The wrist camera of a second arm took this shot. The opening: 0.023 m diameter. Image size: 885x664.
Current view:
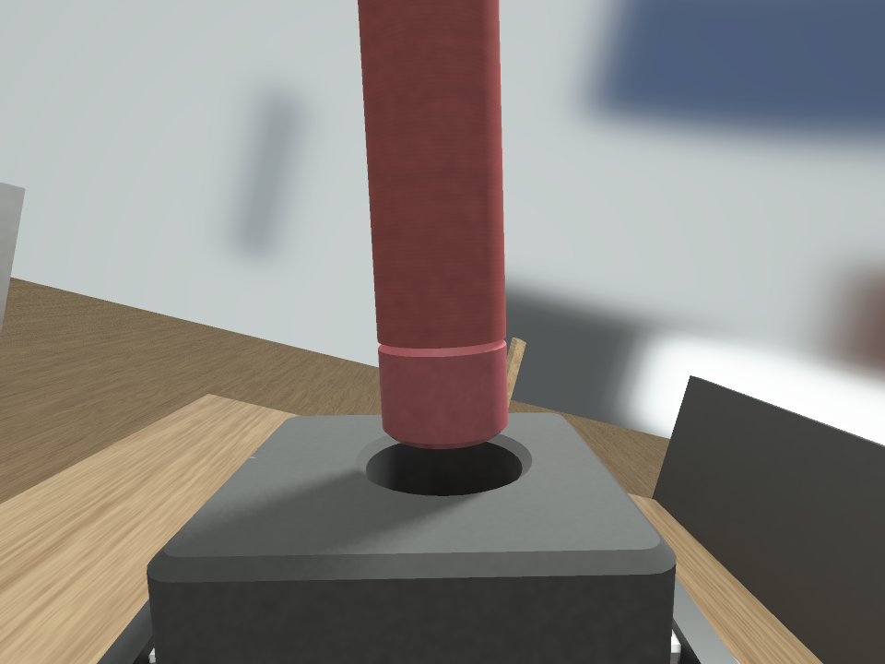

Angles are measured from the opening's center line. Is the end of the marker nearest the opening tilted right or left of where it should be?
right
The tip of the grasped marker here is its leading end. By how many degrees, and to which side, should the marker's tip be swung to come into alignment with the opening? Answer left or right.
2 degrees, left
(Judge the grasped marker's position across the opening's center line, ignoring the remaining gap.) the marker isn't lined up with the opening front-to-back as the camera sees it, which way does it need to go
back, away from the camera
